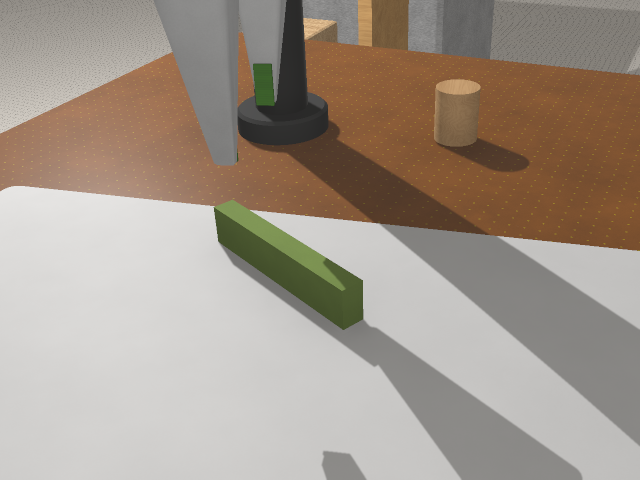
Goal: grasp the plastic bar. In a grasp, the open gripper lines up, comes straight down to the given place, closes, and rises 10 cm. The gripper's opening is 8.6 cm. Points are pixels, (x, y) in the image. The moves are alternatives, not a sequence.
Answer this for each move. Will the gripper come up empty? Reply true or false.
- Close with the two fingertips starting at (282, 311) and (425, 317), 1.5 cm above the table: true
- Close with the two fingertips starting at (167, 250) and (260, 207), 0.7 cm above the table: true
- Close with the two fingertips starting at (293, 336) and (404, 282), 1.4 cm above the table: false
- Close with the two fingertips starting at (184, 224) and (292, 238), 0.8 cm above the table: true
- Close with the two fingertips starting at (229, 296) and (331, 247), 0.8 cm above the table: false
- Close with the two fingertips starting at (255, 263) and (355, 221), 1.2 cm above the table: false
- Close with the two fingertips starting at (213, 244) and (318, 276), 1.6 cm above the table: true
